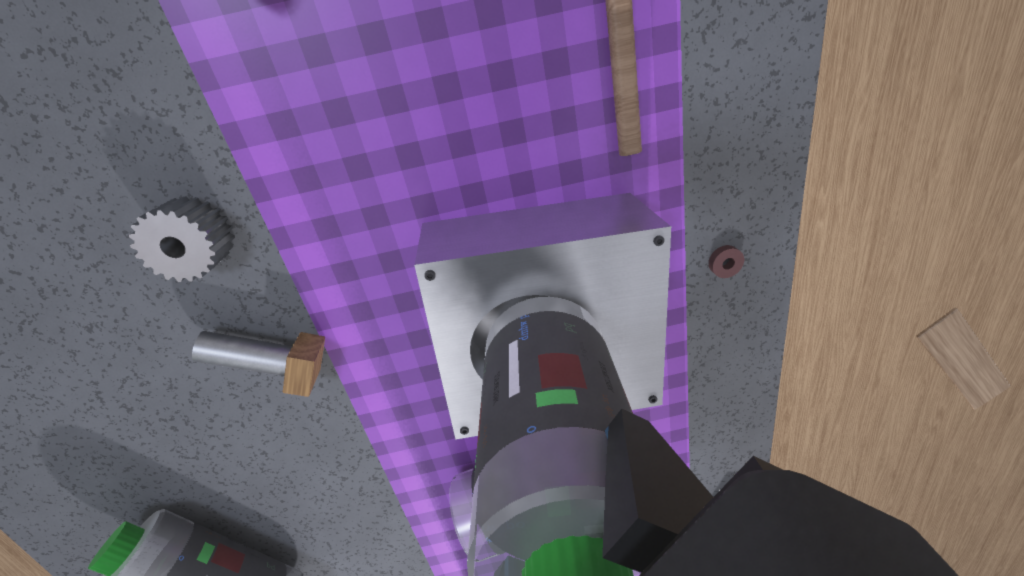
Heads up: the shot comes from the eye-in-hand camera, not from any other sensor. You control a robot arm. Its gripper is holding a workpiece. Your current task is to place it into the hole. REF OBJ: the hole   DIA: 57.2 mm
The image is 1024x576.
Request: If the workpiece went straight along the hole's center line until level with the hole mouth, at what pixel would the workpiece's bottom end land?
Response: (543, 344)

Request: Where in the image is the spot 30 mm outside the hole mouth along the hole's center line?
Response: (540, 389)

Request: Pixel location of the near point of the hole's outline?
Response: (516, 297)

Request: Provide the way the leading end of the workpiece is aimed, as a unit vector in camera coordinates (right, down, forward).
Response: [-0.01, -0.39, 0.92]

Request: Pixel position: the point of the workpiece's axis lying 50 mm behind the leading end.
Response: (554, 418)

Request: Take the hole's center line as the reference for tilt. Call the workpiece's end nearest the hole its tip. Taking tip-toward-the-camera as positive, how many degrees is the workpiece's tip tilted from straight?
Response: -6 degrees

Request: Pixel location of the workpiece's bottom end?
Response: (544, 348)

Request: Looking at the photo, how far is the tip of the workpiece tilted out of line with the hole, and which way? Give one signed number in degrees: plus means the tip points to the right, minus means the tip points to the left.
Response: 5°

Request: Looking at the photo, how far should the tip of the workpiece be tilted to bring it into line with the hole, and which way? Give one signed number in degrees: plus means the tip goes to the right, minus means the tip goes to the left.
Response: -5°

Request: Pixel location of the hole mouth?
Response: (530, 348)

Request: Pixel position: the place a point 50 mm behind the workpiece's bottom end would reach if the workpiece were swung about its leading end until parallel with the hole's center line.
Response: (567, 425)

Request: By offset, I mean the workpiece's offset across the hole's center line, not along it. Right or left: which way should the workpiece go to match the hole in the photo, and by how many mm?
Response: Left, 6 mm

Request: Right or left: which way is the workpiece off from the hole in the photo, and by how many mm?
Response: Right, 6 mm
